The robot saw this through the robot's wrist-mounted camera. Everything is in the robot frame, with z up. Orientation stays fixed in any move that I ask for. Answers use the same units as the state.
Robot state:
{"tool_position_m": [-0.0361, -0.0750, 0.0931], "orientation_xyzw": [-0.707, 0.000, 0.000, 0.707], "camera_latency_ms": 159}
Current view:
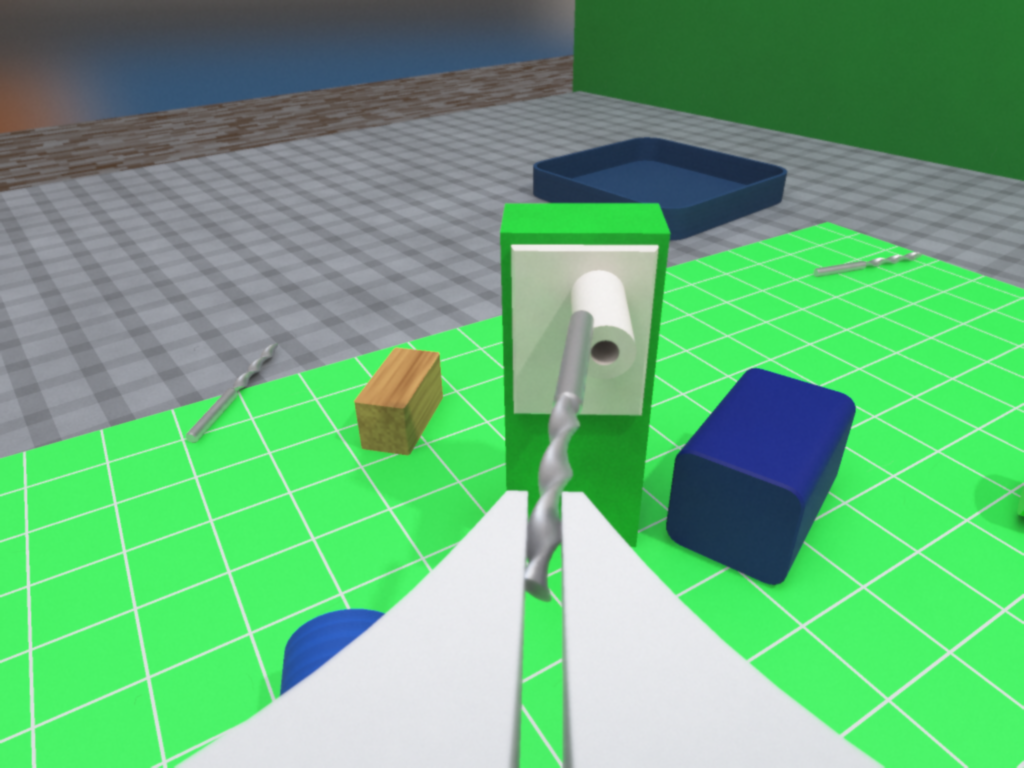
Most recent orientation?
[-0.707, 0.000, 0.000, 0.707]
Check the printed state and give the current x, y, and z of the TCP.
[-0.0361, -0.0750, 0.0931]
